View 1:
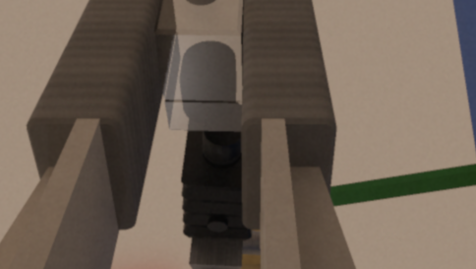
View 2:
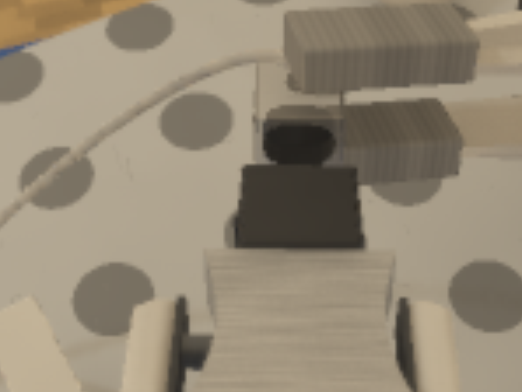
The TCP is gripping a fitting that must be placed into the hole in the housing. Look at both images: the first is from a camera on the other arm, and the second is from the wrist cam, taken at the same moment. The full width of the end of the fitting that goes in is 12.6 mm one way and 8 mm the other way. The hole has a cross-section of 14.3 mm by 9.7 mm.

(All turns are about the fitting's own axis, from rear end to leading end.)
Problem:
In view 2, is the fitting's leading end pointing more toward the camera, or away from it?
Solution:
away
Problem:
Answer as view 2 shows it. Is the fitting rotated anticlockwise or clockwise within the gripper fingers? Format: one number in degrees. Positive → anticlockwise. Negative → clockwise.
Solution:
0
